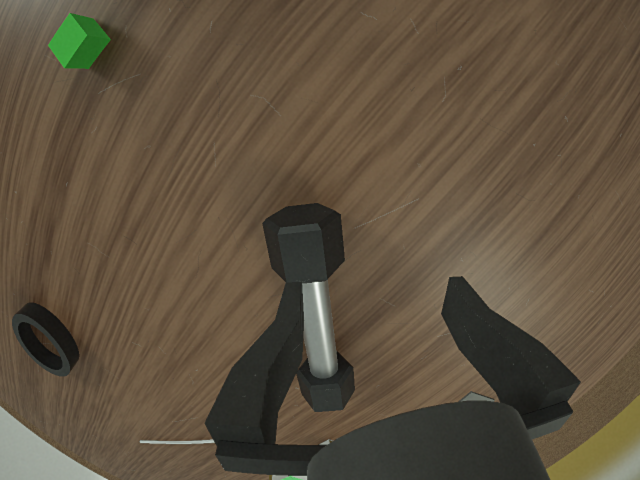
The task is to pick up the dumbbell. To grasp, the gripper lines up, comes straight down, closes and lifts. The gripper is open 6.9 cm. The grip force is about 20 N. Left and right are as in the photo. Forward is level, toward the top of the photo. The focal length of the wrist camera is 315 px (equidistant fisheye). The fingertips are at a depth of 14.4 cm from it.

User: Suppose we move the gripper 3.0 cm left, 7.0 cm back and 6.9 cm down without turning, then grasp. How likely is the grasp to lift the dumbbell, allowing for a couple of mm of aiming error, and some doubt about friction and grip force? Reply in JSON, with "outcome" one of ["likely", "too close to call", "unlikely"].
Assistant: {"outcome": "likely"}

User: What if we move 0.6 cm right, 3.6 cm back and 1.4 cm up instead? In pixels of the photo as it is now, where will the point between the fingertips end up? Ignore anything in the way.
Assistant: [385, 372]

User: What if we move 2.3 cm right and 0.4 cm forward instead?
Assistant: [424, 291]

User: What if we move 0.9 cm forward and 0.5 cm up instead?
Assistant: [380, 290]

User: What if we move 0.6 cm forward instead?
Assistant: [378, 289]
